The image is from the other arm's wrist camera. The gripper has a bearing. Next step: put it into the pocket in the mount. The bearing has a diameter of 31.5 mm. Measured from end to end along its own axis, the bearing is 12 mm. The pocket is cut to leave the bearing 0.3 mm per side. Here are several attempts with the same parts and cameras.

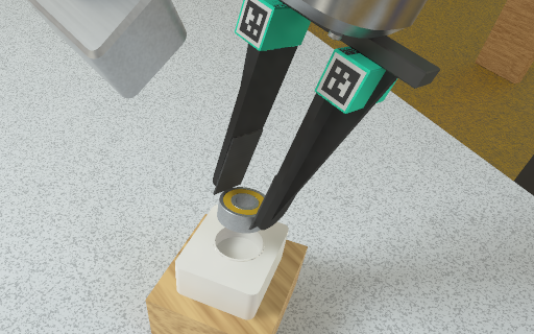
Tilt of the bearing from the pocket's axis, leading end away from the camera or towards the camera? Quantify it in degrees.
5° towards
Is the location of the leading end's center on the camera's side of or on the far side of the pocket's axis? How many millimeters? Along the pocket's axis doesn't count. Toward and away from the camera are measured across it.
0.0 mm

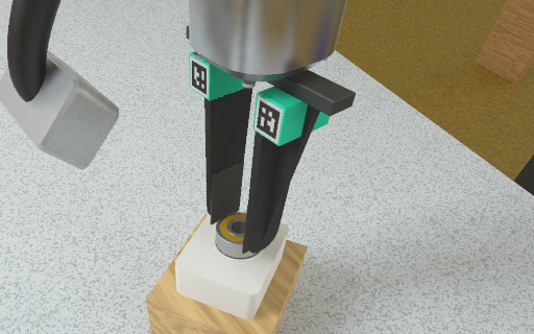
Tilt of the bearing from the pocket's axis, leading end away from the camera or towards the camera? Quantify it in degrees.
2° towards
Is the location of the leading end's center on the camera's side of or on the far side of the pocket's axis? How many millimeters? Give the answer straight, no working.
0.2 mm to the camera's side

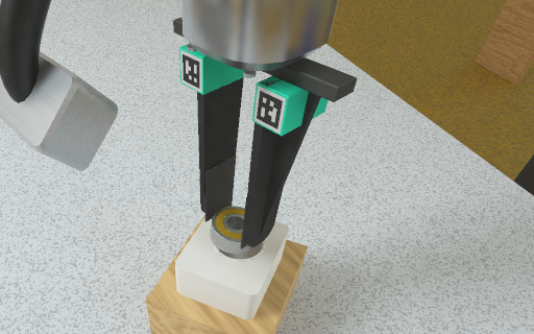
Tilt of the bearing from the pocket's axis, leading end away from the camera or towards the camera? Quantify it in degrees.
3° away
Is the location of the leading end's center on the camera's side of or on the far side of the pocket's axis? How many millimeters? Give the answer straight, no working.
0.9 mm to the far side

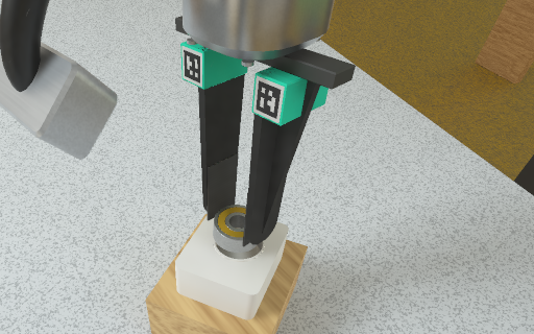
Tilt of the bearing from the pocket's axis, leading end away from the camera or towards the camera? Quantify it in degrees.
3° away
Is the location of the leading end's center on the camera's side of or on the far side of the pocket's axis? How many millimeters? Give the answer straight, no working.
1.1 mm to the far side

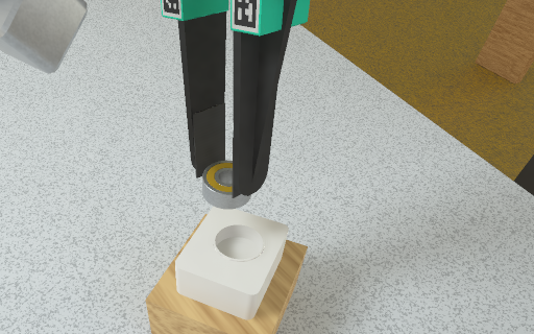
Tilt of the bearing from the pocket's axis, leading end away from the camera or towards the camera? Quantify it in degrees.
4° away
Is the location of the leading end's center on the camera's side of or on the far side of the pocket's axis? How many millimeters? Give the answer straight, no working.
13.5 mm to the far side

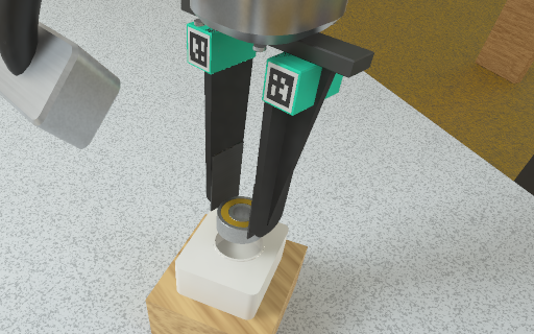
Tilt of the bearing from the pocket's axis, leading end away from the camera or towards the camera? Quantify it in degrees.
0°
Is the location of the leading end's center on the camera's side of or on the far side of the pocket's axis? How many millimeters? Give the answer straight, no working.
0.0 mm

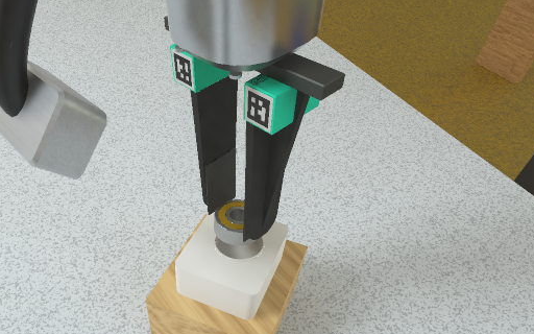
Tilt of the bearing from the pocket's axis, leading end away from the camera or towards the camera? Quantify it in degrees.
0°
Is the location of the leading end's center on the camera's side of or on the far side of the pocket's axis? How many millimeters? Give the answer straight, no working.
5.4 mm to the far side

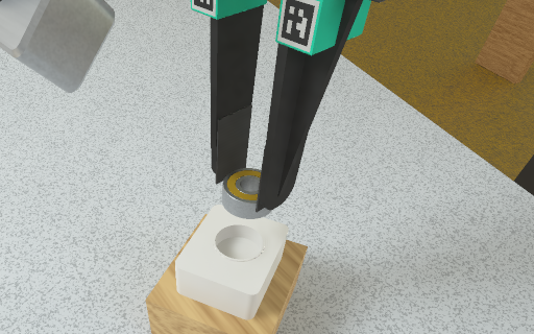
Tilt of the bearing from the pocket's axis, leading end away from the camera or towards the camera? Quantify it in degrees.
1° away
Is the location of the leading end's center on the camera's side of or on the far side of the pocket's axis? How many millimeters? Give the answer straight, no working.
2.0 mm to the camera's side
